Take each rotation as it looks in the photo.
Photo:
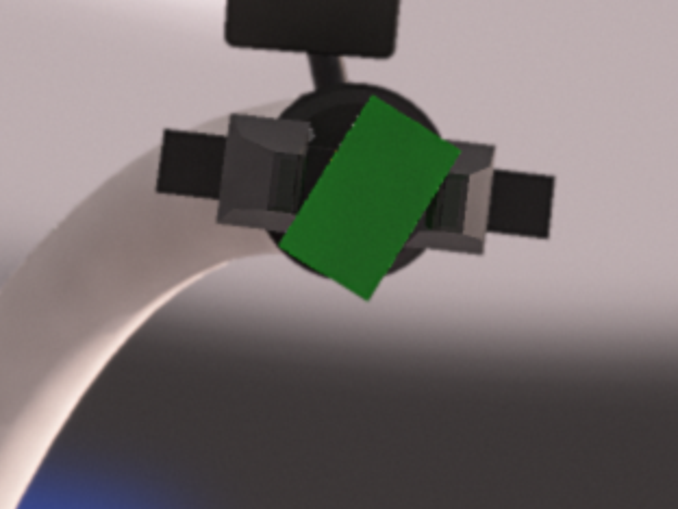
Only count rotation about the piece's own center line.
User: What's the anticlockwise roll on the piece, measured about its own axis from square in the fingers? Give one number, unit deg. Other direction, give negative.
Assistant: -25.0
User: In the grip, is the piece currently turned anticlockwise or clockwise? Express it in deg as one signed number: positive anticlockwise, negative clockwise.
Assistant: -25.0
